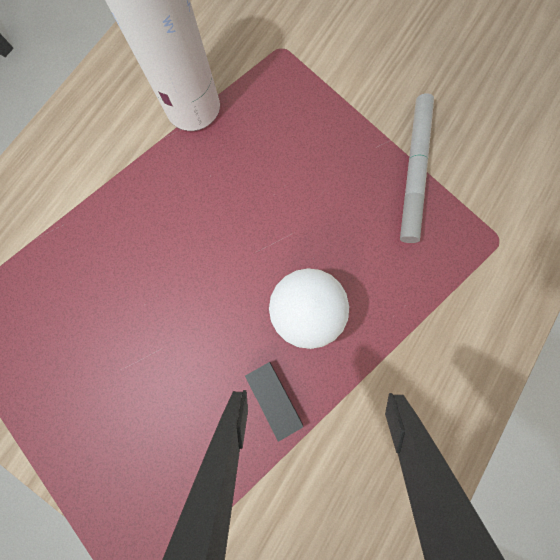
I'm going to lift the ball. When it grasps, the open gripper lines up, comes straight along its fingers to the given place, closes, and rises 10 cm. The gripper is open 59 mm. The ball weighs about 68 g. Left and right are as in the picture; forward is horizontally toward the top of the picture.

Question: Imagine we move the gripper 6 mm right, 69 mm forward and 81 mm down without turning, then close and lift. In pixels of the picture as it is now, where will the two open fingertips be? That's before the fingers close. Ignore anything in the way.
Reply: (273, 282) and (357, 282)

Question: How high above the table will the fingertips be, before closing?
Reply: 53 mm

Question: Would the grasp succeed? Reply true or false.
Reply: false
